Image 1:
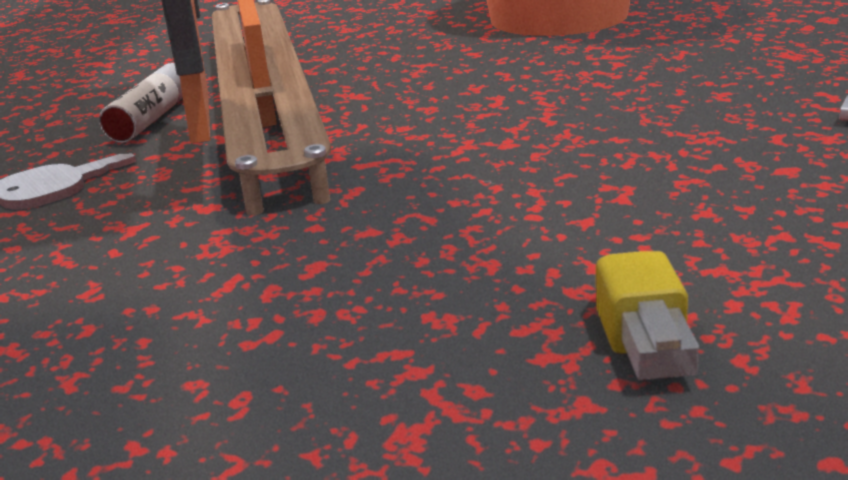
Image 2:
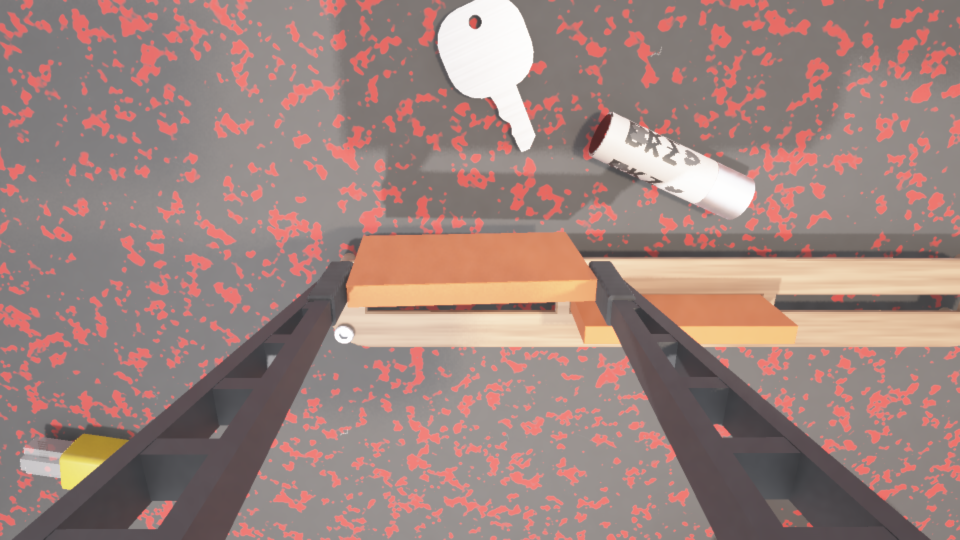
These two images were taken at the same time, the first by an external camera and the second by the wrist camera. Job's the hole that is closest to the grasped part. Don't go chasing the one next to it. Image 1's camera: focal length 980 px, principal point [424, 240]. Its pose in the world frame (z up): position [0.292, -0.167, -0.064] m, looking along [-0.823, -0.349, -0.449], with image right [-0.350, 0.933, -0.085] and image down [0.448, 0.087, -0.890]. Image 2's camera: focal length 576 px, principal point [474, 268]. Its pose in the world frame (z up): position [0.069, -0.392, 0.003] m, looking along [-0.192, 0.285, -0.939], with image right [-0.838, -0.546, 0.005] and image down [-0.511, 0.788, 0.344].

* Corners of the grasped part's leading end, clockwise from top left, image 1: [191, 95], [208, 93], [210, 141], [190, 143]
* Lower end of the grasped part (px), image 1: [200, 116]
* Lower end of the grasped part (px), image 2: [465, 242]

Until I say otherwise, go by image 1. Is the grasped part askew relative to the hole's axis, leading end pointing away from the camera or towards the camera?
Towards

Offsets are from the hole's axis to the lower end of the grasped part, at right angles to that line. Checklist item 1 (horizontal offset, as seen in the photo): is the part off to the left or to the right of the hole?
Left

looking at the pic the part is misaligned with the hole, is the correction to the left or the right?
to the right
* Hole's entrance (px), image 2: [461, 303]
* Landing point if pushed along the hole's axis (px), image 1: [202, 127]
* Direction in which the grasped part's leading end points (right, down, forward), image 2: [-0.07, -0.37, 0.93]
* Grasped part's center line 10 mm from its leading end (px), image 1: [195, 85]
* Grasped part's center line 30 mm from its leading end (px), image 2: [471, 282]

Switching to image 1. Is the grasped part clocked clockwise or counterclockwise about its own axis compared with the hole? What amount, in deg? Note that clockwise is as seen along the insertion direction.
0°
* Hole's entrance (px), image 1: [269, 118]
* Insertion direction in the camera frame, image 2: [-0.01, -0.34, 0.94]
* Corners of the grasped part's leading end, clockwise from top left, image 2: [363, 235], [565, 231], [564, 249], [364, 253]
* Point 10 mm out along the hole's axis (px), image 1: [265, 88]
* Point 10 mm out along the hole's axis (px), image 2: [460, 316]
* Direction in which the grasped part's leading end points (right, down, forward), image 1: [0.07, 0.92, 0.39]
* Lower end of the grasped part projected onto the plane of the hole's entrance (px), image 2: [465, 239]

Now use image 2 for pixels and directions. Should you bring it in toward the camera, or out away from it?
Out away from it
